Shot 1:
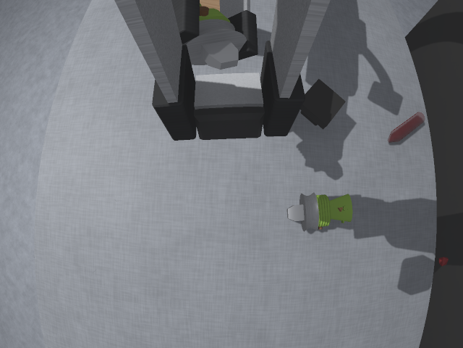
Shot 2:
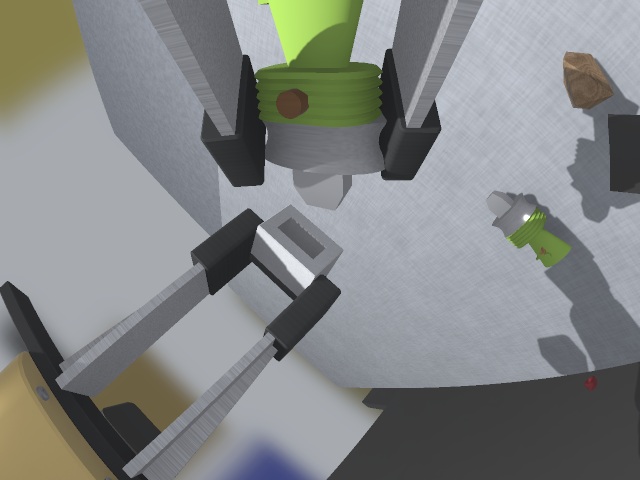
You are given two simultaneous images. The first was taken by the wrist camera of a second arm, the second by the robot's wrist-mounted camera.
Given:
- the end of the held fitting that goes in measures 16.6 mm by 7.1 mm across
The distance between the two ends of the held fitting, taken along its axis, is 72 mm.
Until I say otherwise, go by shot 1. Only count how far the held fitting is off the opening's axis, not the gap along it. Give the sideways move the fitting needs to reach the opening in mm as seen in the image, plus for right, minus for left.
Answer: -1 mm
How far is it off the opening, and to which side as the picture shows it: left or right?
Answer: 1 mm to the right
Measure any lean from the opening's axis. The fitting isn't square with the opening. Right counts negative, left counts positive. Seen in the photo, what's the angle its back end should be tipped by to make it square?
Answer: -26°
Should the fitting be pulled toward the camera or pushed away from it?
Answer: pulled
